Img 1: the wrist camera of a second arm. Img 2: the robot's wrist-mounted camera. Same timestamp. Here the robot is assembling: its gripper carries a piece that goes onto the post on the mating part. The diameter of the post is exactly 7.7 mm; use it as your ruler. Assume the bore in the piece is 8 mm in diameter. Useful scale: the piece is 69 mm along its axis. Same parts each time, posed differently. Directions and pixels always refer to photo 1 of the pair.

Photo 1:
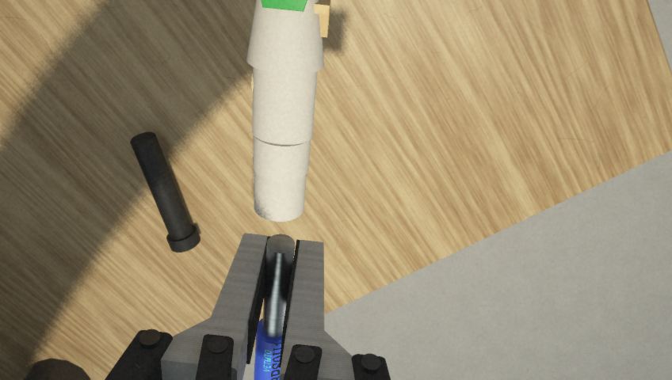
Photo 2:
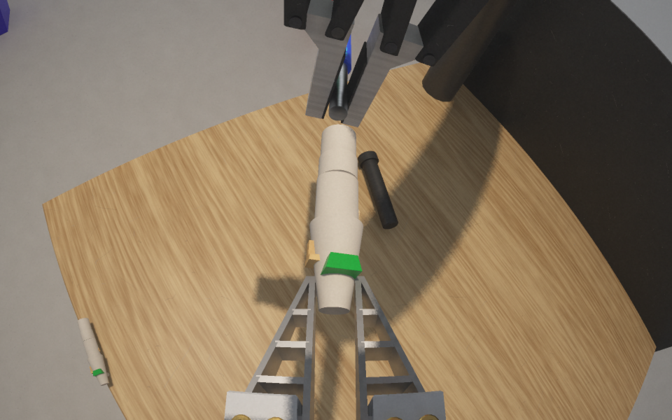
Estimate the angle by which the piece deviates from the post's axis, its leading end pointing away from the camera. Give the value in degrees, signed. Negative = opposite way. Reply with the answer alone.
-6
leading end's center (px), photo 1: (279, 208)
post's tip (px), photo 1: (281, 243)
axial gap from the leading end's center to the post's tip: 9.7 mm

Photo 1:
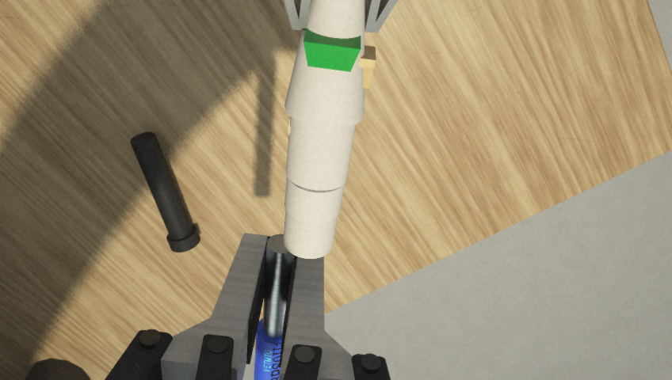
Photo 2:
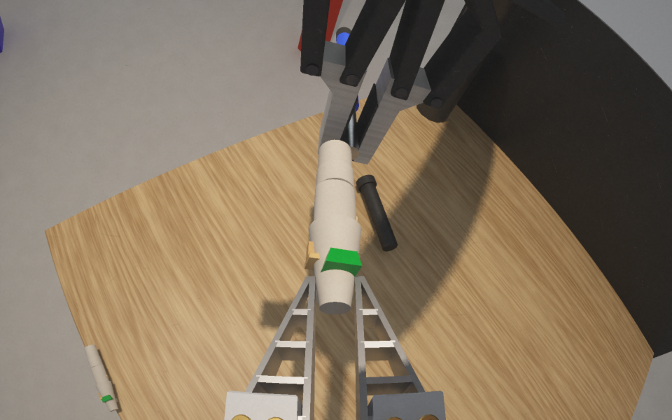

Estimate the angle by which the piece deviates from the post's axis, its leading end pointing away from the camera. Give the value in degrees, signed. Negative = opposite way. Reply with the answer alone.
0
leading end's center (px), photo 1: (308, 241)
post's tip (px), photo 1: (281, 243)
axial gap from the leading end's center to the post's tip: 4.2 mm
